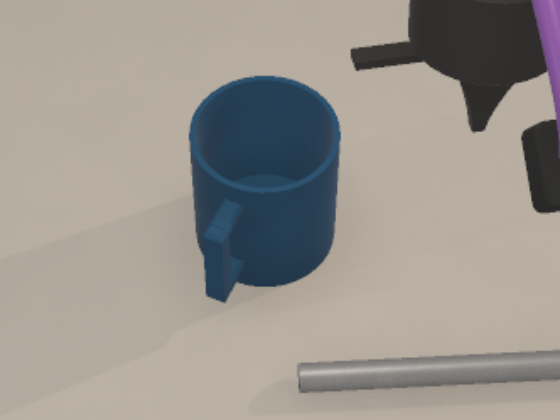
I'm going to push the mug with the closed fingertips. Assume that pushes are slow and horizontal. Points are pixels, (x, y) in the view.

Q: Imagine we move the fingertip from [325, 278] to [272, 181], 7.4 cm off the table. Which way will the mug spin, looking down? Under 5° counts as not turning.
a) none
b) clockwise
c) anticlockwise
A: a
